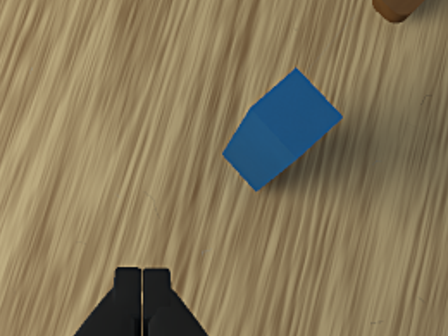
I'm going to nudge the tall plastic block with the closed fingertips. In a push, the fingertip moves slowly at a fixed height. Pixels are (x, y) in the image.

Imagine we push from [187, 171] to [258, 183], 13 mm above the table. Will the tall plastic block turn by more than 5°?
Yes

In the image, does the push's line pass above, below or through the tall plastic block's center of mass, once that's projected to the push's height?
Below it

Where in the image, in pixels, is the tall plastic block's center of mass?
[273, 138]

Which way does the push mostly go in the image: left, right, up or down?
right
